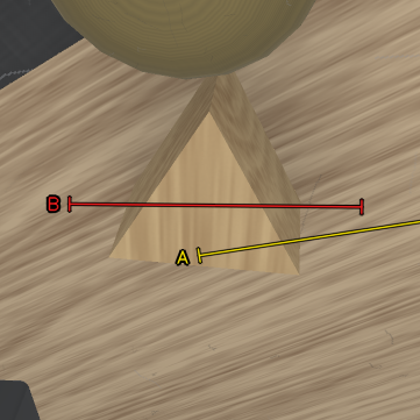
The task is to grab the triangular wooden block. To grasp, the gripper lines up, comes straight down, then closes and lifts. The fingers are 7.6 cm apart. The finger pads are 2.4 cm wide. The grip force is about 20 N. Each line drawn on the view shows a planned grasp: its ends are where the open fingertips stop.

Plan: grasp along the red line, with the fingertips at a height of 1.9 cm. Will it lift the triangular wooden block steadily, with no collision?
Yes.
